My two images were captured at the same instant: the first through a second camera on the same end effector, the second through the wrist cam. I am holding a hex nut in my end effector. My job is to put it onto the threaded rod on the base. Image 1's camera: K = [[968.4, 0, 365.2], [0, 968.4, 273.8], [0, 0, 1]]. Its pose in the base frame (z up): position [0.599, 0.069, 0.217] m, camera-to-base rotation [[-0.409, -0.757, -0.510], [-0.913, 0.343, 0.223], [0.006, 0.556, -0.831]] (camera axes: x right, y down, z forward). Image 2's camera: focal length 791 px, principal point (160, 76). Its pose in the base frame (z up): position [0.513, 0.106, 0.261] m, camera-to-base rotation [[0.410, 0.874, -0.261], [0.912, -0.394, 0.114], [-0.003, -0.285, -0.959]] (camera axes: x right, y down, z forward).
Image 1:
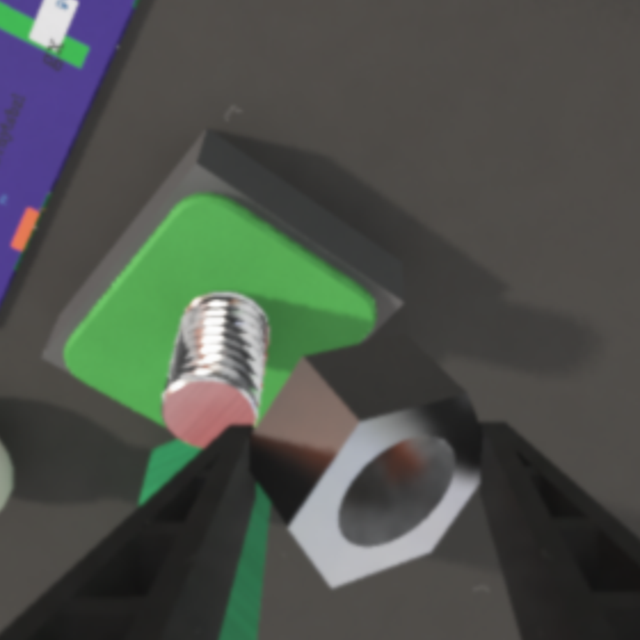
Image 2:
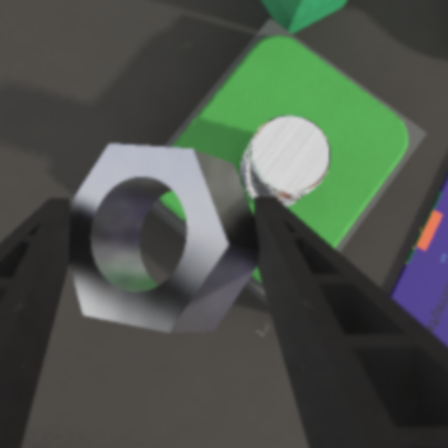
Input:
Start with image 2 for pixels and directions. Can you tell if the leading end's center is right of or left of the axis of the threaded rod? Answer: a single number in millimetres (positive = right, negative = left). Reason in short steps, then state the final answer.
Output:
Leading end at (183, 240), threaded rod at (291, 152)
Gap along the axis ≈ 28.3 mm
Pushed straight on, it lands at (180, 250)
Its miss has a component of 114.0 px left
Scale that way ≈ 4.2 px/mm
Offset = 114.0 / 4.2 = 27.1 mm
Answer: -27.1
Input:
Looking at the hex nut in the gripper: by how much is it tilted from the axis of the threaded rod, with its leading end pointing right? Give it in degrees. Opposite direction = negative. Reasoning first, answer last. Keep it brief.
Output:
Leading end at (183, 240)
10 mm back along its center line: (157, 236)
If it were straight, that would be at (184, 235)
The difference has a component of 27.0 px left
At about 5.31 px/mm, that's 27.0 / 5.31 = 5.1 mm
Its rear end leans asin(5.1 / 10) = 31° that way, so its leading end points right
Answer: 31
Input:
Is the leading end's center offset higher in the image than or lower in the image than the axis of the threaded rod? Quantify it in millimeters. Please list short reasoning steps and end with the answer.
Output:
Leading end at (183, 240), threaded rod at (291, 152)
Gap along the axis ≈ 28.3 mm
Pushed straight on, it lands at (180, 250)
Its miss has a component of 97.8 px down in the image
Scale that way ≈ 4.2 px/mm
Offset = 97.8 / 4.2 = 23.3 mm
Answer: lower, 23.3 mm
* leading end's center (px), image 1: (341, 425)
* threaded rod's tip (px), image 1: (208, 415)
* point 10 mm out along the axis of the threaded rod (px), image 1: (202, 450)
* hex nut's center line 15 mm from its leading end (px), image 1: (391, 484)
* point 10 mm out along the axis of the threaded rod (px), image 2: (298, 144)
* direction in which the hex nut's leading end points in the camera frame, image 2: [0.51, 0.25, 0.82]
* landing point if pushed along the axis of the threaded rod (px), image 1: (343, 320)
